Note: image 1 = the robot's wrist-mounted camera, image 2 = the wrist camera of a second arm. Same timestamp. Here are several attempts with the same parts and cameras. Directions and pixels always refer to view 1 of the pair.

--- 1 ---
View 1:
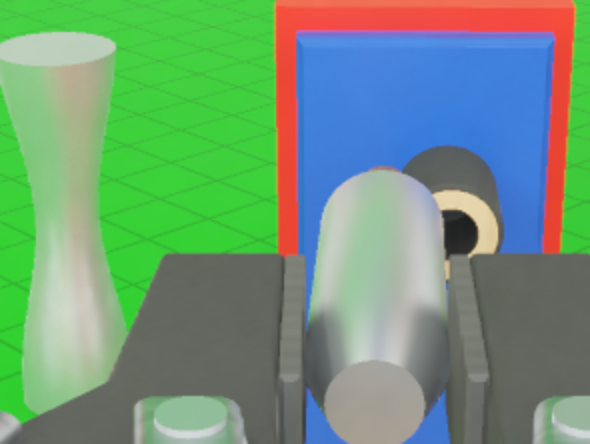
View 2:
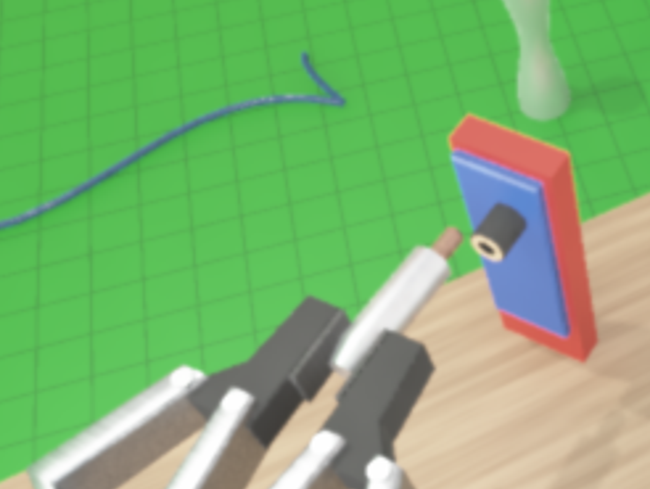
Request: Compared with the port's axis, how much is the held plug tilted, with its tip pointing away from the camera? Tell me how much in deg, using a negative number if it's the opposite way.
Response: +1

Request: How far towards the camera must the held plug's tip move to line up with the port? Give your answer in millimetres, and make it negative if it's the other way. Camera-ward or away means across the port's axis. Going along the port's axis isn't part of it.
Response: -6.3

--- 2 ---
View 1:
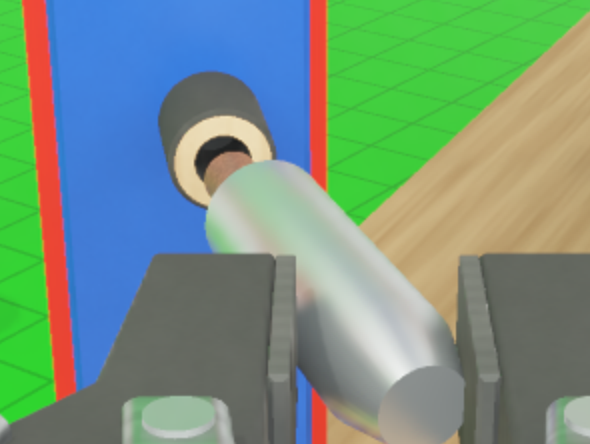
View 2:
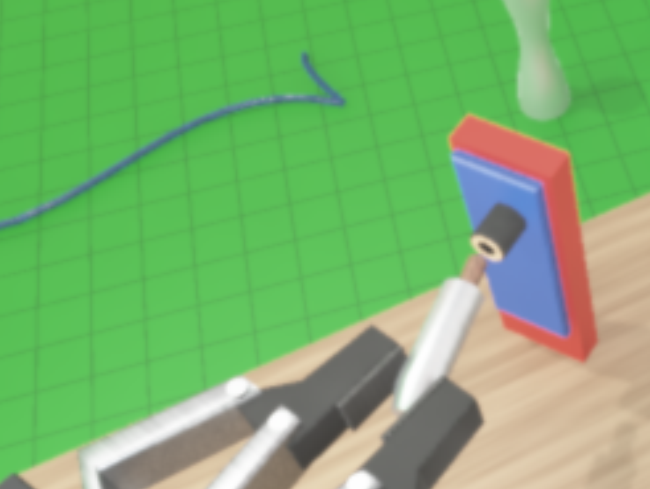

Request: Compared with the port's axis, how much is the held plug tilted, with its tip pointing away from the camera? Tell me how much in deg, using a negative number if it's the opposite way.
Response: -4

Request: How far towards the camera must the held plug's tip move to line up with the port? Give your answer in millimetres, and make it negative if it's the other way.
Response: -0.1
